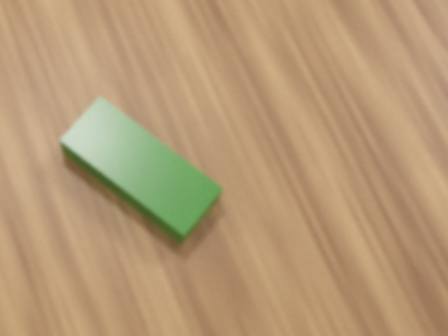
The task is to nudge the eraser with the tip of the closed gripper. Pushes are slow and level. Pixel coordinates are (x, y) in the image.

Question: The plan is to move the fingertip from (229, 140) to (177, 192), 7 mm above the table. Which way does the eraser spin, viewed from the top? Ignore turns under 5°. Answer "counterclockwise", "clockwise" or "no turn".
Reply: clockwise
